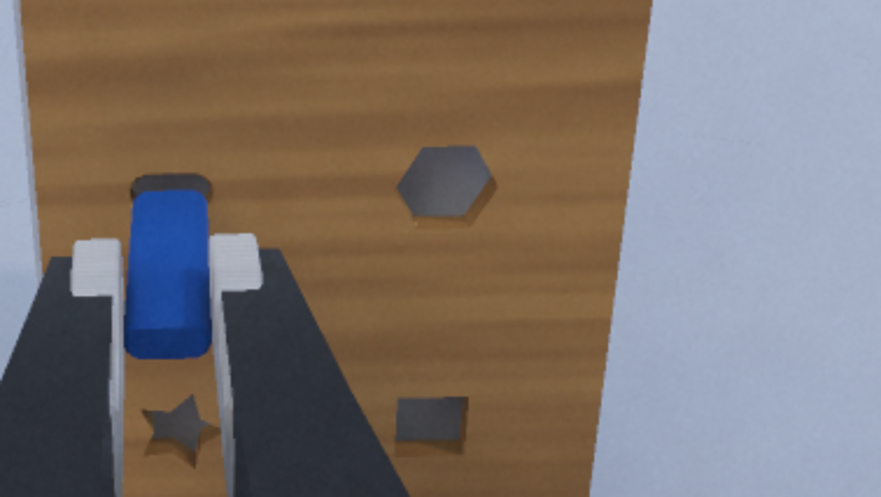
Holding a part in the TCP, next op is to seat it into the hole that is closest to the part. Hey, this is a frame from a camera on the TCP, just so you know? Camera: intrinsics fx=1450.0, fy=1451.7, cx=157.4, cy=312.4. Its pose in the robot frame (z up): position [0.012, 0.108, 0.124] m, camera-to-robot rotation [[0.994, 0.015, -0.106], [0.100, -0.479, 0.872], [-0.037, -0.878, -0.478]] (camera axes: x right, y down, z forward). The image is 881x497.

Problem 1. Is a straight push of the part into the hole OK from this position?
Yes. It's lined up and straight, so guide it straight in.

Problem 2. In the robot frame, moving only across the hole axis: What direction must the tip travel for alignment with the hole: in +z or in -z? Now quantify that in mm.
-z, 0.1 mm

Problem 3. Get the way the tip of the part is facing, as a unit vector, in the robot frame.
[-0.08, 1.00, 0.00]

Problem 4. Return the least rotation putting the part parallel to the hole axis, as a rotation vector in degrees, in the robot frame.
[0, 0, 0]

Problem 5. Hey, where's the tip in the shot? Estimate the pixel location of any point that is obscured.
(169, 205)

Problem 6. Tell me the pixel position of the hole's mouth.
(171, 195)

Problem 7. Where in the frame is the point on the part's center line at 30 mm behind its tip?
(167, 333)

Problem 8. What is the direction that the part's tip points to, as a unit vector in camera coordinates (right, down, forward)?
[0.02, -0.48, 0.88]

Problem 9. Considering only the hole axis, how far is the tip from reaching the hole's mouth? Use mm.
3.1 mm

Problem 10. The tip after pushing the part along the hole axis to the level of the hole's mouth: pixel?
(170, 194)

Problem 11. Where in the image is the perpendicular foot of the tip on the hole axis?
(170, 206)
